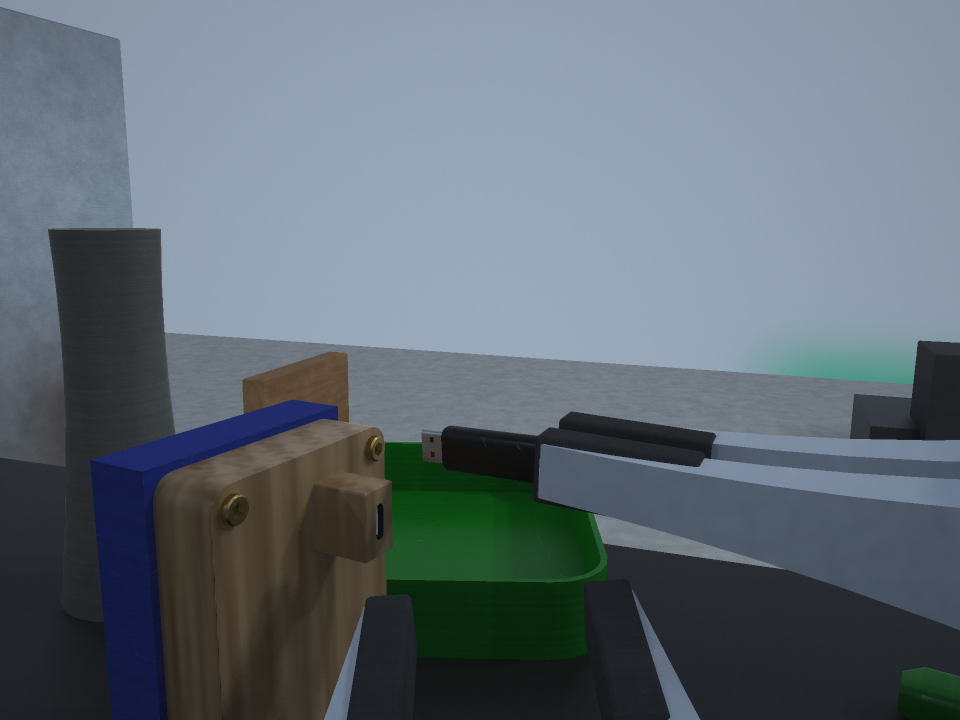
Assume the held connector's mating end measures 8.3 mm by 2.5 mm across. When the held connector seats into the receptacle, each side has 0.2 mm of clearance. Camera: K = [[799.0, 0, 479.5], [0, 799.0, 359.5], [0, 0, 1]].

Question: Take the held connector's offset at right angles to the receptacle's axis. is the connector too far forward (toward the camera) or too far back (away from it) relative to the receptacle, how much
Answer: too far back, 8.1 mm

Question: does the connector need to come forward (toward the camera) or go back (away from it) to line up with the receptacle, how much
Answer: forward, 8.1 mm

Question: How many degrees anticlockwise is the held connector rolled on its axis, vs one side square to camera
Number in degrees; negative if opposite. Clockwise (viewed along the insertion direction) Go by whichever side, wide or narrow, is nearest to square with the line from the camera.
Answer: 18

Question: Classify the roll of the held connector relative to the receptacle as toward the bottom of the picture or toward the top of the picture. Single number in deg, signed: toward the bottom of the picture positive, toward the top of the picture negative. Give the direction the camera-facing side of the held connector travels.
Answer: 0

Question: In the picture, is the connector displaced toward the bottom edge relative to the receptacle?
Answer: No

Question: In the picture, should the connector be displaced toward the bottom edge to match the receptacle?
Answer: Yes

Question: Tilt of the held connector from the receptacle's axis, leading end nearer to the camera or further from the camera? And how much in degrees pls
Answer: further, 7 deg

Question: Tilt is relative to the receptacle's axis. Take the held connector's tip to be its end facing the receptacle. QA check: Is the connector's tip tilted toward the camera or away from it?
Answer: The tip is tilted 7° away from the camera.
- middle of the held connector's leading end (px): (424, 444)
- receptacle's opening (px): (379, 521)
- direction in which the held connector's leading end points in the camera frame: [-0.83, -0.05, 0.55]
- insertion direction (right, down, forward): [-0.88, -0.09, 0.46]
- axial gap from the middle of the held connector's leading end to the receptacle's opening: 0.29 cm
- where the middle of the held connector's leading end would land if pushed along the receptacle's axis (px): (414, 442)
